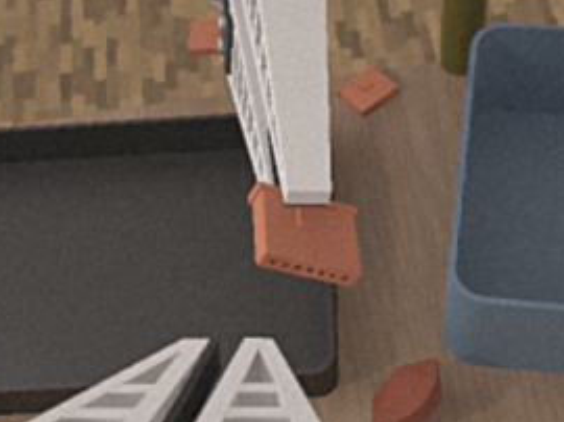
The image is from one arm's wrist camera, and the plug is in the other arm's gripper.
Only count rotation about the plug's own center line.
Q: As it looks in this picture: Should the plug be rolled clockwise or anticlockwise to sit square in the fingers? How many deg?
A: 18° anticlockwise

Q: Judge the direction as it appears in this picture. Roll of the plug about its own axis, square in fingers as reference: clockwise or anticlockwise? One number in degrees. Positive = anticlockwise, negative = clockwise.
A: -18

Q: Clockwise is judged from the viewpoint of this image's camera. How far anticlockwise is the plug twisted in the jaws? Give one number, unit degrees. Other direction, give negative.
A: -18
